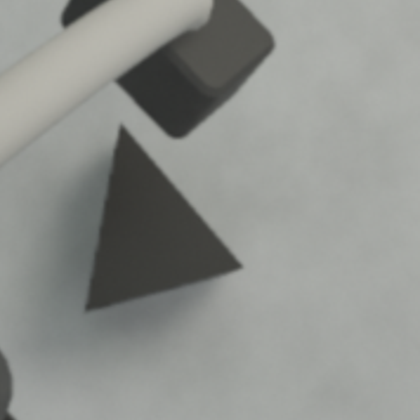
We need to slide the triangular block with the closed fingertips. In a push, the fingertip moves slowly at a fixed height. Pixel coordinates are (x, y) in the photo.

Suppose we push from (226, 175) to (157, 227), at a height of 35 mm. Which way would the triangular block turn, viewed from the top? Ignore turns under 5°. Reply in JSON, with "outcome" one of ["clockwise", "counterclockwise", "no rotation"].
{"outcome": "no rotation"}
